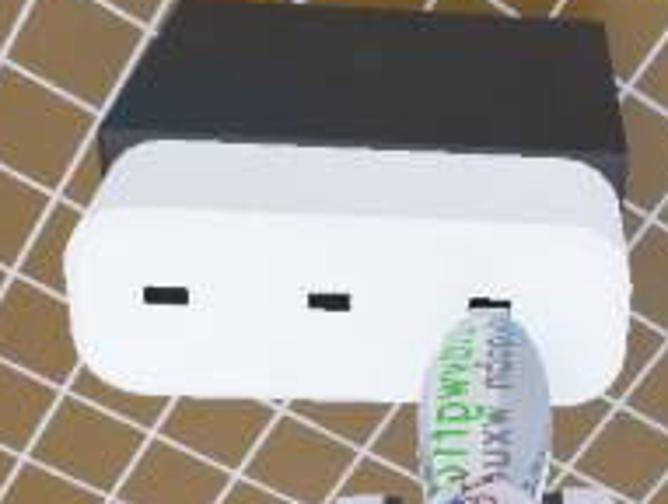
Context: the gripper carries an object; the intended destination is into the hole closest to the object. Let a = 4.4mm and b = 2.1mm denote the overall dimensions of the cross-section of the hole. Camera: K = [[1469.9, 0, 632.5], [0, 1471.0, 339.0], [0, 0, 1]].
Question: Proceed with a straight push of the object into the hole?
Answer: No. Twist the object 4° clockwise, as seen from its tail end. Then guide it straight in.
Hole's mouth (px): (489, 307)
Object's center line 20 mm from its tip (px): (485, 423)
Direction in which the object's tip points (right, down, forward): [-0.07, -0.50, 0.87]
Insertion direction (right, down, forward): [-0.07, -0.50, 0.86]
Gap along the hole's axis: 1.6 mm
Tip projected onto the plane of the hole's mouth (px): (489, 307)
